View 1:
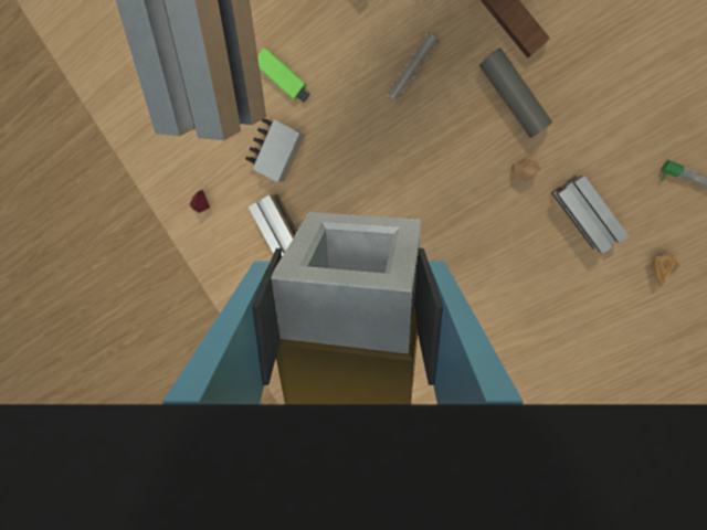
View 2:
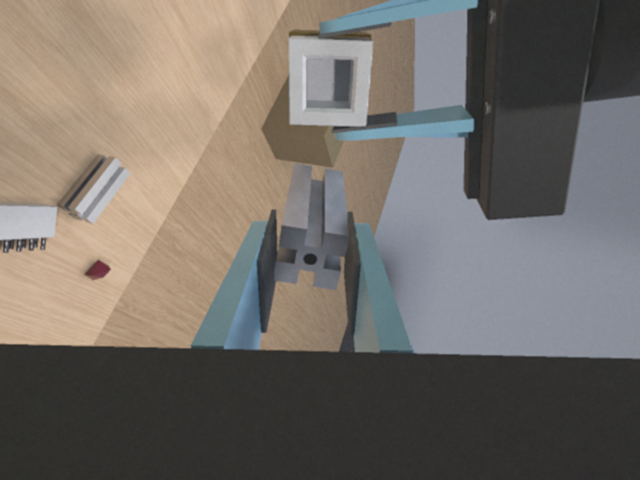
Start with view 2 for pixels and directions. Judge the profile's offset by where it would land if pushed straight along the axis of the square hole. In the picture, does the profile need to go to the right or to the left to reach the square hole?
It needs to go to the right.
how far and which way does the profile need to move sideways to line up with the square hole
6.4 mm right
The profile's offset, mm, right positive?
-6.4 mm
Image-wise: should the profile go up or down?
Up
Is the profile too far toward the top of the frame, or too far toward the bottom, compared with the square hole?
Too far toward the bottom
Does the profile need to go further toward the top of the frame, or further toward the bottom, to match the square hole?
Further toward the top
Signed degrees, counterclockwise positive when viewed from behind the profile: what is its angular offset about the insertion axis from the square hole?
-9
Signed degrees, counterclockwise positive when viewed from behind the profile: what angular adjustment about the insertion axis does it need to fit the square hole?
+9
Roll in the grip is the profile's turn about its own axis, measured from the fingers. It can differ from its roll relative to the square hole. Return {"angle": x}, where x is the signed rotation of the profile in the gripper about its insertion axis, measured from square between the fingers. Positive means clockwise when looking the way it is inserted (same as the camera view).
{"angle": 9}
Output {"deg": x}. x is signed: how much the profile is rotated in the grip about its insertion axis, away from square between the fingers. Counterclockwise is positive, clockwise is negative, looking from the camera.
{"deg": -9}
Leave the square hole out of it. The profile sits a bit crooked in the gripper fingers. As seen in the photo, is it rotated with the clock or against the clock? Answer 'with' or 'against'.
with
